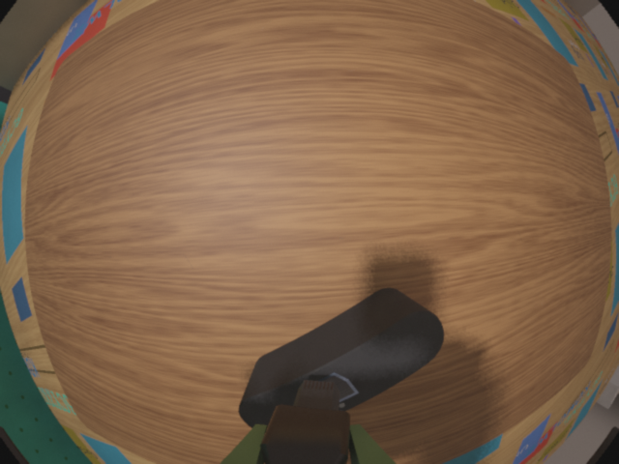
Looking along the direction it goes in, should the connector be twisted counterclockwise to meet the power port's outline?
Yes.
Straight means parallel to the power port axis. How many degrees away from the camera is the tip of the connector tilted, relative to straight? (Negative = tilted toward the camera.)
-4°
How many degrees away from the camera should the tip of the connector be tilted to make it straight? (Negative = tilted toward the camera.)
4°
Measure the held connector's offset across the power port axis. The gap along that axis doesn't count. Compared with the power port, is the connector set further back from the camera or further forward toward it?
Further forward
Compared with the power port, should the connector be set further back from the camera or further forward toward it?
Further back
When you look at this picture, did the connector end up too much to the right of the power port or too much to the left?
left
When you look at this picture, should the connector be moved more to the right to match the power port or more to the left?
right
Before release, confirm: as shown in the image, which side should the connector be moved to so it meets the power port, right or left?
Right
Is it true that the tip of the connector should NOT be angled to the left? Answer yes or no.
no
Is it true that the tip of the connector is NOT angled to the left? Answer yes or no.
yes
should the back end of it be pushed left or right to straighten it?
right
